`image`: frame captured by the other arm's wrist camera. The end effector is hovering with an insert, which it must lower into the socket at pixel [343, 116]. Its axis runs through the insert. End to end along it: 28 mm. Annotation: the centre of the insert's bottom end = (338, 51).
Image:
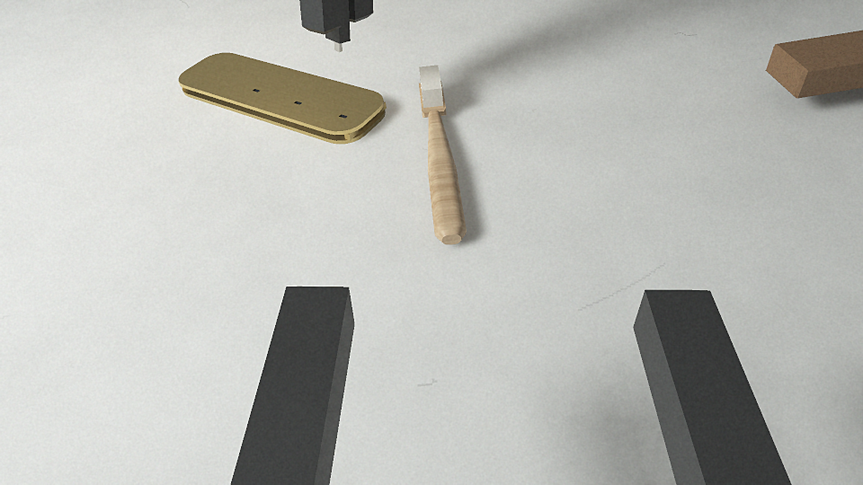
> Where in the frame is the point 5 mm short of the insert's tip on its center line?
(337, 39)

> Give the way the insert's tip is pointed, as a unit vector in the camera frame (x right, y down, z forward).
[-0.03, 0.81, 0.59]

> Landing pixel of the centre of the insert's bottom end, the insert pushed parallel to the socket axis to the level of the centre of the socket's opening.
(349, 103)

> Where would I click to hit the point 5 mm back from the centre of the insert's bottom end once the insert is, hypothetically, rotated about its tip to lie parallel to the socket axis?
(336, 40)

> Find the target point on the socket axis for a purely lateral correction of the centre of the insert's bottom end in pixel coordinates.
(331, 63)

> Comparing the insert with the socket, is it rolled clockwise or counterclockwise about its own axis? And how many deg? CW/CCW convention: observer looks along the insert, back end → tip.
Hard to tell from this view: somewhere between 61 degrees clockwise and 6 degrees clockwise. A closer look or another angle would help.

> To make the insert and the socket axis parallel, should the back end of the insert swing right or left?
Left

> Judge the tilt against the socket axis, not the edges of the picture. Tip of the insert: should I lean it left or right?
Right.

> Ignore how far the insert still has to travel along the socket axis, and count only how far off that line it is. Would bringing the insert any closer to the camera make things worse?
No

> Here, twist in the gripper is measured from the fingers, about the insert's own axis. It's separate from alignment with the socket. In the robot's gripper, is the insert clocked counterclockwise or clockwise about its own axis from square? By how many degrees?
Unclear from this view: somewhere between 58 degrees clockwise and 3 degrees clockwise. A closer look or another angle would help.

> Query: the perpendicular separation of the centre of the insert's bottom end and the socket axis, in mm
11.0 mm
